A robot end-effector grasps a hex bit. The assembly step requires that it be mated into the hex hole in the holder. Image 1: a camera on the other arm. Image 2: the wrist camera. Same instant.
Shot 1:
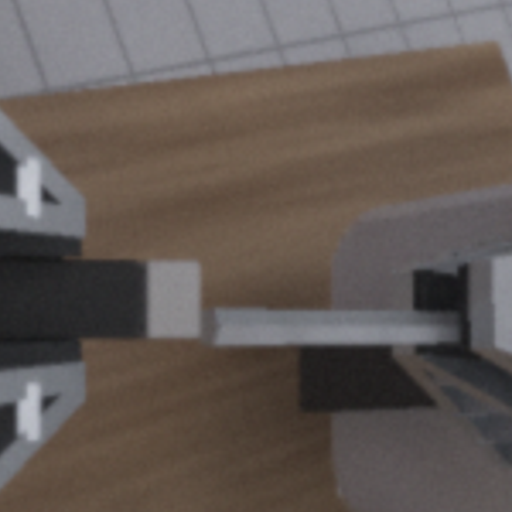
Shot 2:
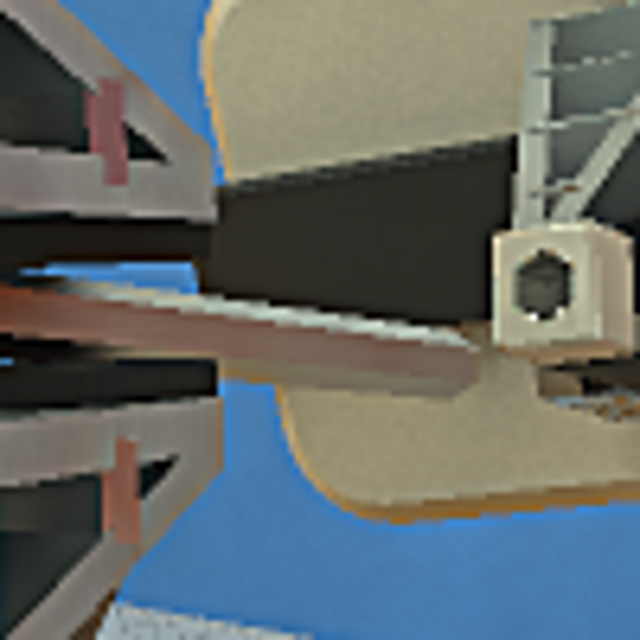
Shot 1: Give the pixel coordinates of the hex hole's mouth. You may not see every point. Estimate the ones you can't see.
(178, 299)

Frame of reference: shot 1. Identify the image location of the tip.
(205, 327)

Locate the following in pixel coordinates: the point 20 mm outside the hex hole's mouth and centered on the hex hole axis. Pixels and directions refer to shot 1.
(344, 299)

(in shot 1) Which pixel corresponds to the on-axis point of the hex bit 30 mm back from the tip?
(412, 327)

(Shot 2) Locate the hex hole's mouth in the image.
(543, 286)

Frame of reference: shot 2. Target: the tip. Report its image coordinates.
(452, 366)

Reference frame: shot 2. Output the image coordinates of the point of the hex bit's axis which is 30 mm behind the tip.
(148, 331)

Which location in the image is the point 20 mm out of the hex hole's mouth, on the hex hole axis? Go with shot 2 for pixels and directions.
(379, 228)

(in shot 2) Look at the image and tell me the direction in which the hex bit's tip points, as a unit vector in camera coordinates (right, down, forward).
[0.44, 0.05, 0.90]

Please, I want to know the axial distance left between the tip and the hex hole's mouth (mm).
7.0 mm

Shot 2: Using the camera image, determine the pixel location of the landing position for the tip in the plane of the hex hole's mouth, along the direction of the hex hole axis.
(506, 380)

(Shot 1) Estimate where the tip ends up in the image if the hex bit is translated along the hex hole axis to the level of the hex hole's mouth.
(145, 328)

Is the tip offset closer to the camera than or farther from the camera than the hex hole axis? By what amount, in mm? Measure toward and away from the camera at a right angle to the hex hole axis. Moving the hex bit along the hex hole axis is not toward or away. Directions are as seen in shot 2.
Farther, 0.5 mm

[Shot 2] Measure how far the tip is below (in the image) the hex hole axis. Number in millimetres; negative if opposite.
5.9

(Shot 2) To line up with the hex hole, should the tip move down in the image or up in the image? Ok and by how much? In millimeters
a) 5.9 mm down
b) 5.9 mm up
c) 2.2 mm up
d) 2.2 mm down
b

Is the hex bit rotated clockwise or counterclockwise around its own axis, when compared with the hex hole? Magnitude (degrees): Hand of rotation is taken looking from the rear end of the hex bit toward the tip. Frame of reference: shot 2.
Clockwise, 5.7°
